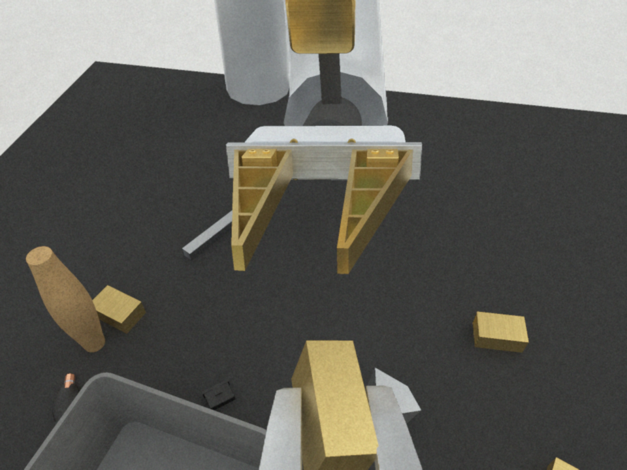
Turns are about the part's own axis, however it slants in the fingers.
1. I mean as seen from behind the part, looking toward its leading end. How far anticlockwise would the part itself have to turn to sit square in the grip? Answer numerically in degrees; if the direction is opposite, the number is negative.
14
